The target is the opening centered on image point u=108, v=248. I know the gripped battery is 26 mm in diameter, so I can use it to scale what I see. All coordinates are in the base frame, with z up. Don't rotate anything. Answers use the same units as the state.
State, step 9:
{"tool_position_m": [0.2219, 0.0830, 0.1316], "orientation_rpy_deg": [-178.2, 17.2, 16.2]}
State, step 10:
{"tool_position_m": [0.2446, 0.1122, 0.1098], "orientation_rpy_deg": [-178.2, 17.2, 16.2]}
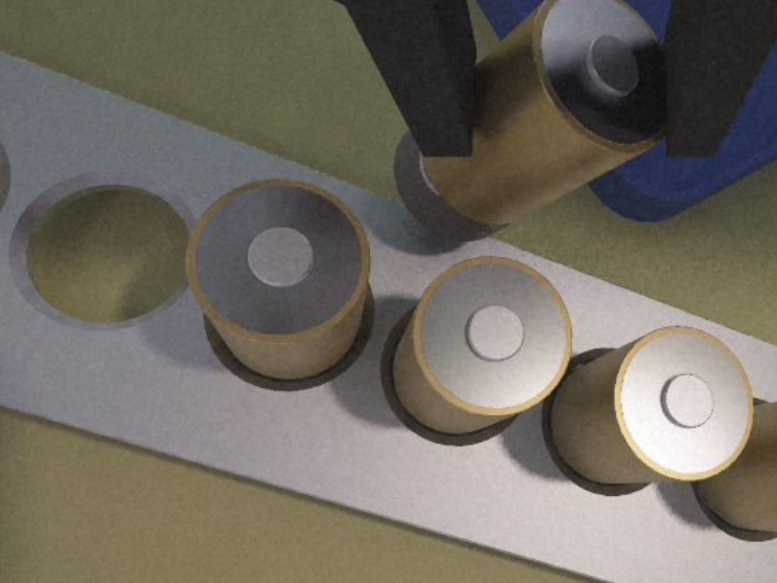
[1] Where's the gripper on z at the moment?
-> 0.1098 m
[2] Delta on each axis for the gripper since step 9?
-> [0.0227, 0.0292, -0.0218]
